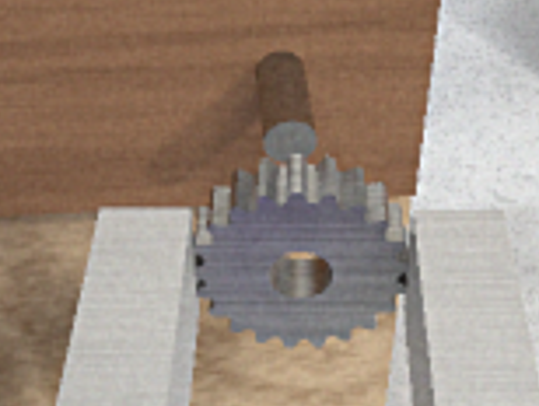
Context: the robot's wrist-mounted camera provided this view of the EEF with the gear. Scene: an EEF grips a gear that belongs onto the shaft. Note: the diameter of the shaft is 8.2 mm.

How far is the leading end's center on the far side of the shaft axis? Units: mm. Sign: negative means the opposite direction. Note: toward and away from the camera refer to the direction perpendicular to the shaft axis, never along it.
-0.9
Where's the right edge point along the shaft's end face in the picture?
(317, 138)
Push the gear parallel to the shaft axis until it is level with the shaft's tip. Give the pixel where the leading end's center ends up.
(287, 138)
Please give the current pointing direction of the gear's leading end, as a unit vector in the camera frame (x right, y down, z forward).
[0.00, -0.66, 0.75]
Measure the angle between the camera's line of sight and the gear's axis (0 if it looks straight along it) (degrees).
43°
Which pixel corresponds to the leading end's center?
(300, 236)
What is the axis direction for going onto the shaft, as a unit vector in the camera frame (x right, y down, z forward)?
[-0.10, -0.68, 0.73]
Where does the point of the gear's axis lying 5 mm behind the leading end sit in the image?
(300, 262)
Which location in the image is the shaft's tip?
(290, 142)
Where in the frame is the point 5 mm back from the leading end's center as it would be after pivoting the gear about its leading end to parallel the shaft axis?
(304, 263)
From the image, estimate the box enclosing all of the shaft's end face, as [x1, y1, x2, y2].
[264, 121, 317, 163]
